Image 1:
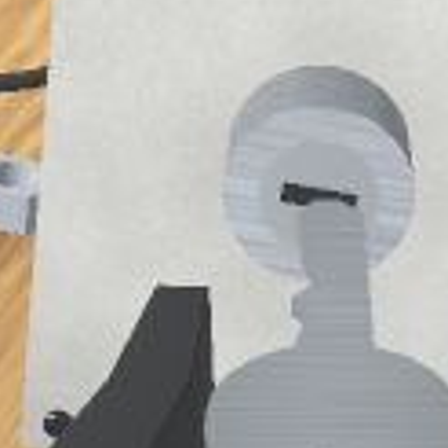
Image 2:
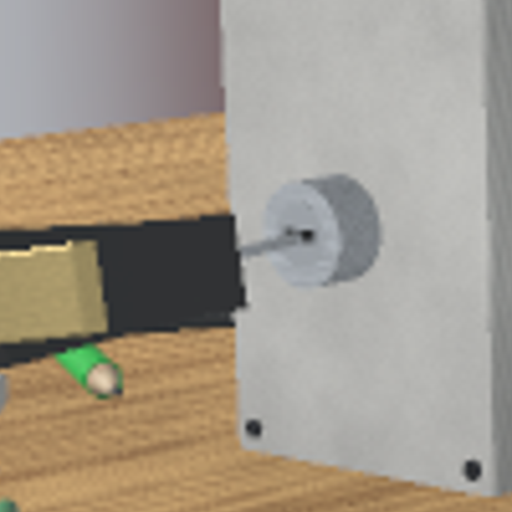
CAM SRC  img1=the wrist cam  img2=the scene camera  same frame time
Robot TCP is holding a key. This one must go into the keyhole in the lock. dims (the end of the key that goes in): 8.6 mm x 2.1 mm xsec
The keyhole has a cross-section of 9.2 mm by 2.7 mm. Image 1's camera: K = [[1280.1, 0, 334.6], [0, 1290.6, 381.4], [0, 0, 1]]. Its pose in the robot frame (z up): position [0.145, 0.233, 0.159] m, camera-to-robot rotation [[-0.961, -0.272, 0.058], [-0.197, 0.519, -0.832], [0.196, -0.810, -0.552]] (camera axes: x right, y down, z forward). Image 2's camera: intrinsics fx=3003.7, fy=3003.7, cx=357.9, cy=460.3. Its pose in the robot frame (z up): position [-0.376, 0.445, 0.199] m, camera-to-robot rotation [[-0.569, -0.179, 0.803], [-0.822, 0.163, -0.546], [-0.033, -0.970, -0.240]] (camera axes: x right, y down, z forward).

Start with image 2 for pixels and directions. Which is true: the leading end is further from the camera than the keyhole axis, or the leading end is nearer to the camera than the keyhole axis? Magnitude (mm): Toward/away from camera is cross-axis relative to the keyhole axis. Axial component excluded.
0.9 mm nearer
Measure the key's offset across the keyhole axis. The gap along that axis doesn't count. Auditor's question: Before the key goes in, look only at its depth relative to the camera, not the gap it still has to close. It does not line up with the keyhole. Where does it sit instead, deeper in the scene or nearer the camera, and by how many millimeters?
Nearer the camera, 0.9 mm
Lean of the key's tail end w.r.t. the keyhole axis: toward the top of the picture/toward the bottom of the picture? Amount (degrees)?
2° down
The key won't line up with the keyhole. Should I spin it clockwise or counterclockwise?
Spin it 11° clockwise.
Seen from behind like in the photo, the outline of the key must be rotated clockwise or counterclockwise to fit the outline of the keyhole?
clockwise
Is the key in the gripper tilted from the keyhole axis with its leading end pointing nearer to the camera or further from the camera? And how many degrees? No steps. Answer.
1° further
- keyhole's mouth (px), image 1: [319, 198]
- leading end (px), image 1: [326, 207]
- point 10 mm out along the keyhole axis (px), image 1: [318, 237]
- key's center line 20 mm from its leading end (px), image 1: [329, 299]
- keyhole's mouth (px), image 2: [300, 236]
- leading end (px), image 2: [297, 237]
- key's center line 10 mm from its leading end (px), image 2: [265, 246]
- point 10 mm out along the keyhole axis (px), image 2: [268, 242]
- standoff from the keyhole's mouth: 2.0 mm
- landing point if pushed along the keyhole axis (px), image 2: [303, 236]
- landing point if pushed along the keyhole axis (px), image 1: [326, 199]
